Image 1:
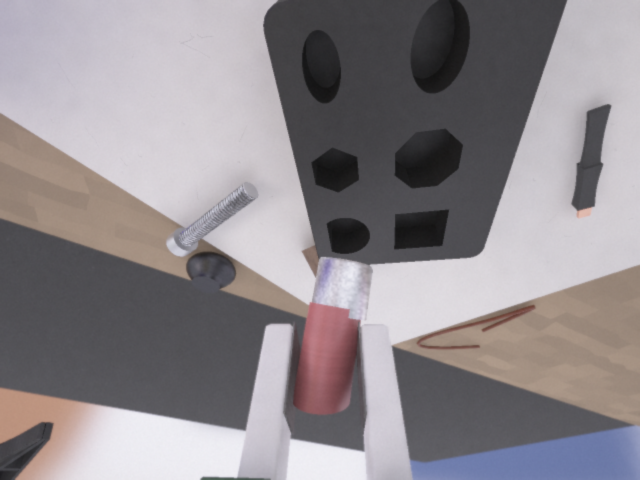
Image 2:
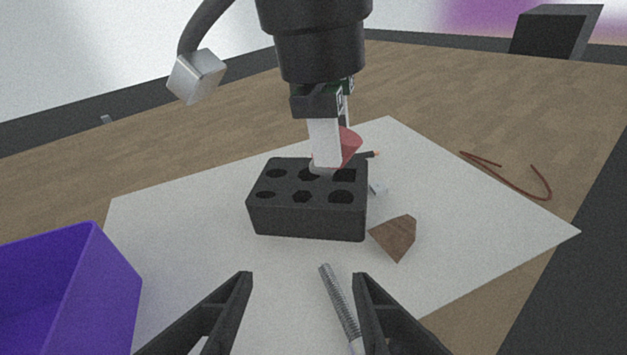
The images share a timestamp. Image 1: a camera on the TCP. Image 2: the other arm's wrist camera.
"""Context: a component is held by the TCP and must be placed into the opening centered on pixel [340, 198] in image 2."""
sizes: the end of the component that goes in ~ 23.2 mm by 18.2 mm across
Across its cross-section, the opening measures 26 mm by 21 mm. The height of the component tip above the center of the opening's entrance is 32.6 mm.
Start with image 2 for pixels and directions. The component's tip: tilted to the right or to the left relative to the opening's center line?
Left
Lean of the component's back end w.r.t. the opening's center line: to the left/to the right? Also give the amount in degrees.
Right, 27.6 degrees
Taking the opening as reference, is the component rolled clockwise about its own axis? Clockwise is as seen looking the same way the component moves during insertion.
No
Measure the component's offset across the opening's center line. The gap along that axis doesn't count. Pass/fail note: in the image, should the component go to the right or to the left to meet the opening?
To the right
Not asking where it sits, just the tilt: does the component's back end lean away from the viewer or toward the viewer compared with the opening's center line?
Toward
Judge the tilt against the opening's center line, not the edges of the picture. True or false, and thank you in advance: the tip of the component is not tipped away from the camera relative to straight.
False
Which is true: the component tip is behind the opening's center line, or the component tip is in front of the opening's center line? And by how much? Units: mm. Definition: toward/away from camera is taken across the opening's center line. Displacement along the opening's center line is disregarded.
Behind, 4 mm
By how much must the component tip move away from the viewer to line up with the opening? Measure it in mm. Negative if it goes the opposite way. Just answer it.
-4
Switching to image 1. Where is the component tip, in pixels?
x=343, y=263
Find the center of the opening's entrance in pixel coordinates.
x=344, y=237
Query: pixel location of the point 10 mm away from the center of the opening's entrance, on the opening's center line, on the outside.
x=344, y=251
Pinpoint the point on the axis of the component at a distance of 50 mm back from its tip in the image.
x=322, y=399
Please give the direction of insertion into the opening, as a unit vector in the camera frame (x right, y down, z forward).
[0.04, -0.70, 0.71]
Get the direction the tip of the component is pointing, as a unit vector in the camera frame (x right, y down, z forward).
[0.17, -0.96, 0.20]
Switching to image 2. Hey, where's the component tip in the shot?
x=320, y=169
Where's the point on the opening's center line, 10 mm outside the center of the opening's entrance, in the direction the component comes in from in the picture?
x=340, y=190
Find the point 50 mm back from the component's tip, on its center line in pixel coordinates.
x=345, y=135
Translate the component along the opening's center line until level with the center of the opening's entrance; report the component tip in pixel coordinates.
x=323, y=196
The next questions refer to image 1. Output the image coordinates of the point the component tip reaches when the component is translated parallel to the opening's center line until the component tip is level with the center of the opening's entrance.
x=343, y=211
